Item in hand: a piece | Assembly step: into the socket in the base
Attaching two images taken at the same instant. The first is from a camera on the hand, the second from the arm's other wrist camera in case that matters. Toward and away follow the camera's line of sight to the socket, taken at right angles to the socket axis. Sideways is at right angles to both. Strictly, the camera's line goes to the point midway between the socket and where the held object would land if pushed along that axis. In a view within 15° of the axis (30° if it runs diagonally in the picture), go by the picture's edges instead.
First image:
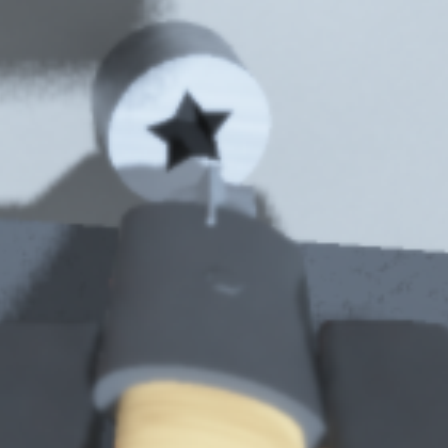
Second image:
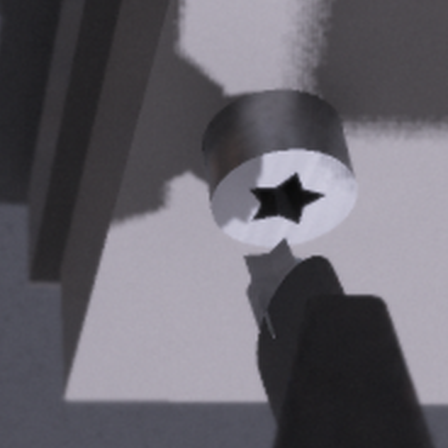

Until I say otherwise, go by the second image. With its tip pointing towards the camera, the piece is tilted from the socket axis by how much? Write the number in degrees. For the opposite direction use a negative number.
-14
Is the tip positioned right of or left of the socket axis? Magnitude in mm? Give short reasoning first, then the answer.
Tip at (274, 267), socket at (284, 200)
Gap along the axis ≈ 7.3 mm
Pushed straight in, it lands at (263, 200)
Its miss has a component of 21.5 px left
Scale that way ≈ 11.6 px/mm
Offset = 21.5 / 11.6 = 1.9 mm
Answer: 1.9 mm left
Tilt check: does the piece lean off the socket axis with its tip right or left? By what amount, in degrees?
7 degrees left
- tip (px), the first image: (212, 199)
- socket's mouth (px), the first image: (190, 132)
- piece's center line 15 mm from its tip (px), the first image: (212, 299)
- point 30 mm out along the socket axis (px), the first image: (320, 357)
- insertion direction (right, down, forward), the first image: [-0.27, -0.39, 0.88]
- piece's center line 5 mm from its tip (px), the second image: (289, 305)
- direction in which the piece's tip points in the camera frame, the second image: [-0.28, -0.55, 0.78]
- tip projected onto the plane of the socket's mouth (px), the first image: (187, 155)
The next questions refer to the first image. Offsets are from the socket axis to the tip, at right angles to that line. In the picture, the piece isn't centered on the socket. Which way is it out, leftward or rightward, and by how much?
Leftward, 1.0 mm
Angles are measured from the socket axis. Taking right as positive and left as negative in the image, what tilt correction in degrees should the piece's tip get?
-11°
